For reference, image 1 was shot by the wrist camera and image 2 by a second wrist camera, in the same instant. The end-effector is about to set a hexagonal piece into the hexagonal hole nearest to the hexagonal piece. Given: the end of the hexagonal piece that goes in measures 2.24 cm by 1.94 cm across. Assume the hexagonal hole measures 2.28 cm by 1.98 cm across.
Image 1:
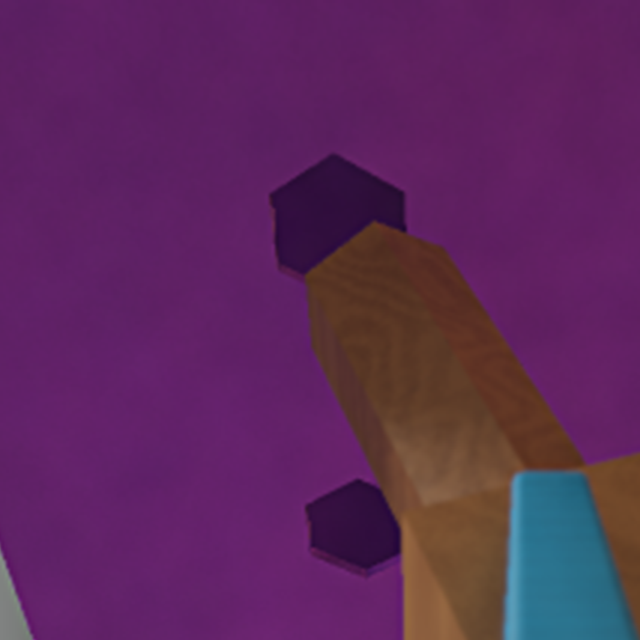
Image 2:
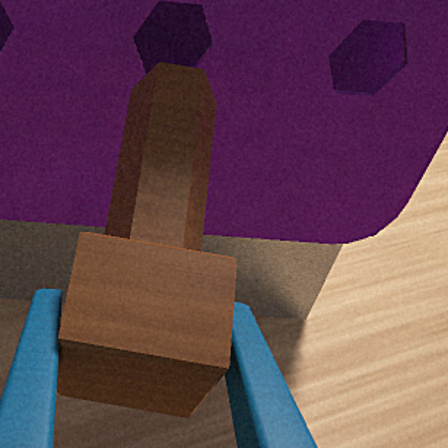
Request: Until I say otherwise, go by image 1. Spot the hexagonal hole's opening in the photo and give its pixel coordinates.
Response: [339, 232]

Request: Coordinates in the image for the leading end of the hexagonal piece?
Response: [373, 293]

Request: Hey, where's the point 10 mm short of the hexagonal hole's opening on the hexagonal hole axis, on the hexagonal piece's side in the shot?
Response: [334, 262]

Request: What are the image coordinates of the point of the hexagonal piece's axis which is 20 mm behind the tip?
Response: [423, 379]

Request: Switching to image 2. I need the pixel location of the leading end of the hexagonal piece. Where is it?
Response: [174, 93]

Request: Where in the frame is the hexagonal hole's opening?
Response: [173, 42]

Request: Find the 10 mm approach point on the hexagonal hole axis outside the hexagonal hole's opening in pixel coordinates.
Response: [176, 56]

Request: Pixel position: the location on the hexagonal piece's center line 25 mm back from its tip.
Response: [163, 168]

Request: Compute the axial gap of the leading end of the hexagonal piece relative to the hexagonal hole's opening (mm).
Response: 19 mm

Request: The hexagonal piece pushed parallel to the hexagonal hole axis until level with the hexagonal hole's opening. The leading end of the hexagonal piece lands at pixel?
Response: [168, 64]

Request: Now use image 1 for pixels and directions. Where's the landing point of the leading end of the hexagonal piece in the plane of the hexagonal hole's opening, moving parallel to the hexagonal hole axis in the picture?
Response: [379, 233]

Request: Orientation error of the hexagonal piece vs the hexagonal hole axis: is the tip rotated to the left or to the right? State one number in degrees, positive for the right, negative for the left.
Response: -22

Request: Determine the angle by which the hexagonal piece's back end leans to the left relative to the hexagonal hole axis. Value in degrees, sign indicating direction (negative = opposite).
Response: -22

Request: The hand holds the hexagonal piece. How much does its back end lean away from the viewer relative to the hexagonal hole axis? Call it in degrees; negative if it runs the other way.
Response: +4

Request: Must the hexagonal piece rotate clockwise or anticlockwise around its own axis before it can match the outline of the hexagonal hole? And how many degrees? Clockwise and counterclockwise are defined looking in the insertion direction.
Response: 0°
